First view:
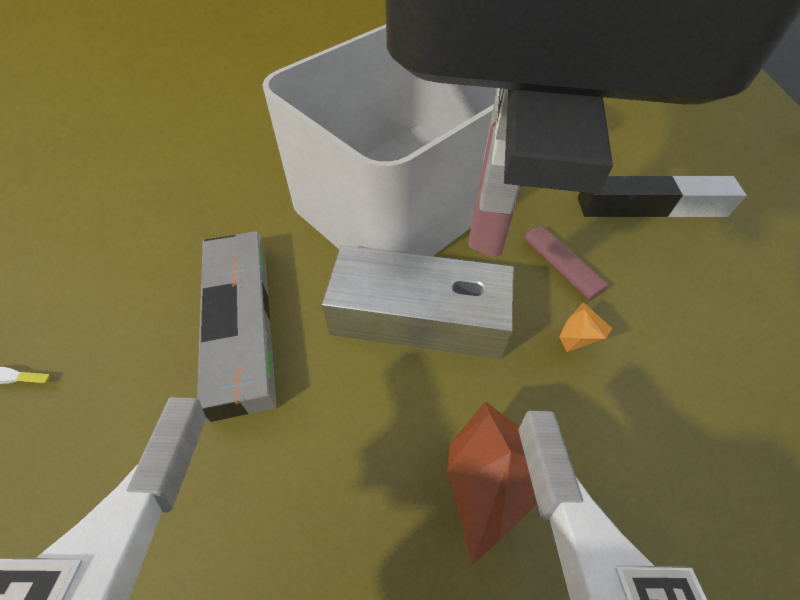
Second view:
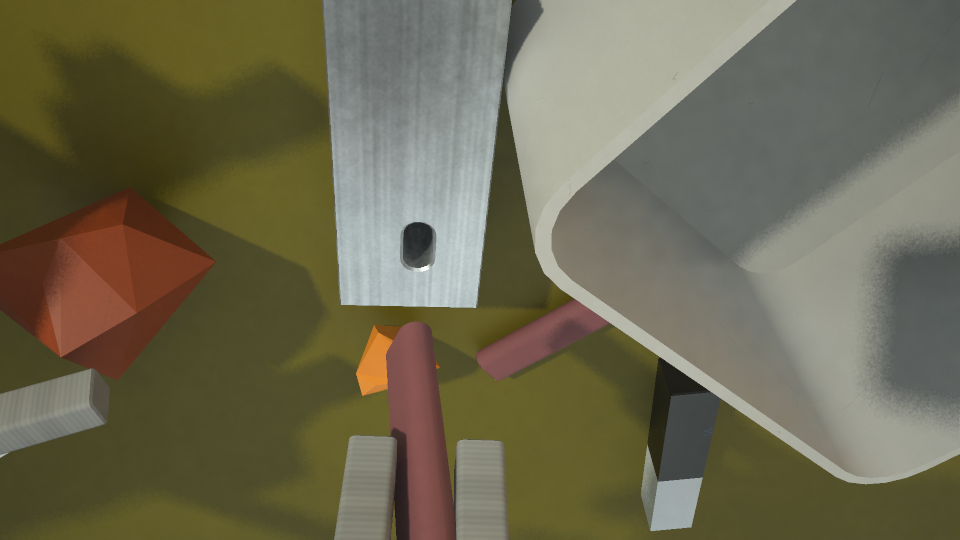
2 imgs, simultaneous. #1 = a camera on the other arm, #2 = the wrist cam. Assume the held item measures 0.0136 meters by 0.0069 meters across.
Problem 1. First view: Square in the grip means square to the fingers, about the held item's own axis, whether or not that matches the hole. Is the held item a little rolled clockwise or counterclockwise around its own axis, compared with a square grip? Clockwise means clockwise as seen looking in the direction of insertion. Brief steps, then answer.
Across its tip, its midline runs from (470, 242) to (500, 254)
Square in the fingers, that would run from (468, 246) to (501, 250)
So it's rolled about 22° clockwise
So: Clockwise
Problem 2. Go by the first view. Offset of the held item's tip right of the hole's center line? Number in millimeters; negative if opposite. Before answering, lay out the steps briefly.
Tip at (484, 248), hole at (468, 287)
Gap along the axis ≈ 28.0 mm
Pushed straight in, it lands at (474, 291)
Its miss has a component of 7.1 px right
Scale that way ≈ 2.32 px/mm
Offset = 7.1 / 2.32 = 3.1 mm
So: 3.1
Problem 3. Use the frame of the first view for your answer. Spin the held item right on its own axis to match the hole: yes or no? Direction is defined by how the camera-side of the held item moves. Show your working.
Across its tip, its midline runs from (470, 242) to (500, 254)
Matched to the hole, that would run from (468, 246) to (501, 250)
So it's rolled about 22° left
So: Yes
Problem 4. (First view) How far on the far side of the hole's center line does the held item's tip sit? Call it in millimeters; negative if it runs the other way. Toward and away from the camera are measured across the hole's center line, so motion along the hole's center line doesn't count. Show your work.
The first view: tip at (484, 248), hole at (468, 287)
The second view: tip at (408, 342), hole at (418, 247)
Let g be the gap along the axis, d the offset away from the first view's camera, and s the offset to the right in the first view
s ≈ 3.0 mm
In the first view it looks 16.0 mm out along the axis: 0.61 g + 0.79 d - 0.01 s = 16.0
In the second view it looks -1.7 mm across the axis (right is positive): 0.99 d - 0.13 s = -1.7
Solving: g = 28.0 mm, d = -1.3 mm
So: -1.3
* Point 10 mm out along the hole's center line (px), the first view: (471, 273)
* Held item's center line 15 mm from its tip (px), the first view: (492, 217)
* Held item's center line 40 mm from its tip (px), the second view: (424, 518)
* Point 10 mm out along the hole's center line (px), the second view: (417, 275)
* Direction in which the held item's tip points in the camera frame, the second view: [-0.14, -0.66, 0.74]
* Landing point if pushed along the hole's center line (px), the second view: (410, 256)
